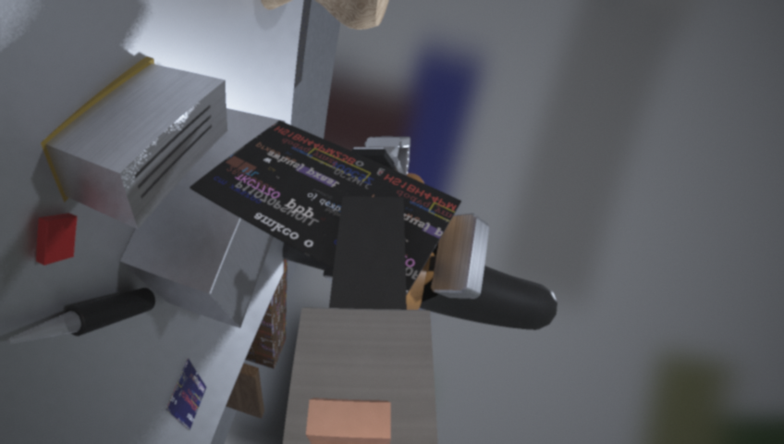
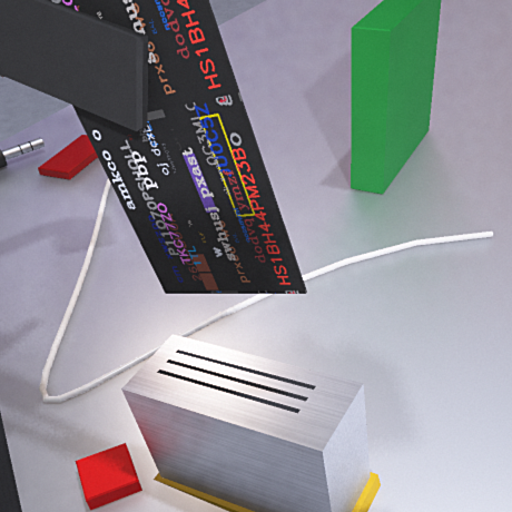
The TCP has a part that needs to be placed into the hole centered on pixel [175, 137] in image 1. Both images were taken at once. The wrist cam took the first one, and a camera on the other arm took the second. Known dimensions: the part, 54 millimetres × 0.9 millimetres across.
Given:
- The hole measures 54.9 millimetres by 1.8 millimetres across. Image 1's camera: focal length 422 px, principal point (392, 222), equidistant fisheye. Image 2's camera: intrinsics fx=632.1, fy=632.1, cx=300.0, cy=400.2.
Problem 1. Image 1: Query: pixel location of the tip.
(237, 150)
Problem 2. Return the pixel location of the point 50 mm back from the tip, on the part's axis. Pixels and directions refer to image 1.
(343, 201)
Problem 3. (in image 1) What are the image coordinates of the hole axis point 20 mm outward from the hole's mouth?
(213, 149)
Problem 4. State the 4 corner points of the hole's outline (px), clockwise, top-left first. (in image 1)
(135, 174), (209, 104), (209, 108), (136, 177)
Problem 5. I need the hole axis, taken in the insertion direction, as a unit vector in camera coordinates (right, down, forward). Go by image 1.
[-0.95, -0.31, 0.04]
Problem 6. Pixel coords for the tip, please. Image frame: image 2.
(231, 293)
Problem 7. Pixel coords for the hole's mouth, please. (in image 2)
(242, 368)
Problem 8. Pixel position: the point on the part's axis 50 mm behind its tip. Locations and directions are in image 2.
(161, 126)
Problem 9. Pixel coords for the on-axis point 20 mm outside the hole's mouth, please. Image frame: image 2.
(230, 321)
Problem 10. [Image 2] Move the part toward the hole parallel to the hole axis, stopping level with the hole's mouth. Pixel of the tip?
(249, 367)
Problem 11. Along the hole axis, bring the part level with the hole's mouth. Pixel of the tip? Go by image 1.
(178, 132)
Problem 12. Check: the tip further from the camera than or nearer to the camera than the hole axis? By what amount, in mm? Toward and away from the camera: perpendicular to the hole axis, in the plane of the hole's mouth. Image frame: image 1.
further, 0.7 mm
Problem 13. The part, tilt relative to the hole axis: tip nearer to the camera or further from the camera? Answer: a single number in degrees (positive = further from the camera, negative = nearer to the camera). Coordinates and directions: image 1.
10
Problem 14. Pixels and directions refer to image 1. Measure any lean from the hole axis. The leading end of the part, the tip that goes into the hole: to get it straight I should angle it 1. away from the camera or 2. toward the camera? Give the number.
2
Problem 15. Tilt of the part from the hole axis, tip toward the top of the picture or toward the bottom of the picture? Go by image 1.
up
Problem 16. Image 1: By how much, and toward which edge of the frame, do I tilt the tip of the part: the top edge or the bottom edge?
7° toward the bottom edge
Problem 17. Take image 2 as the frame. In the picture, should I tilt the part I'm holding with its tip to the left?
Yes
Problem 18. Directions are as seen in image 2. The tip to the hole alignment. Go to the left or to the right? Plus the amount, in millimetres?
left, 2.4 mm
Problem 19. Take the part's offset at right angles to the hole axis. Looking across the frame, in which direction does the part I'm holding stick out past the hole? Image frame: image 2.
To the right.
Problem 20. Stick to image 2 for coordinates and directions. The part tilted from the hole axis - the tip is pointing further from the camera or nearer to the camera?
nearer
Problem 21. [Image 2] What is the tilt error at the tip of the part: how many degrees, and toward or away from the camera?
9° toward the camera
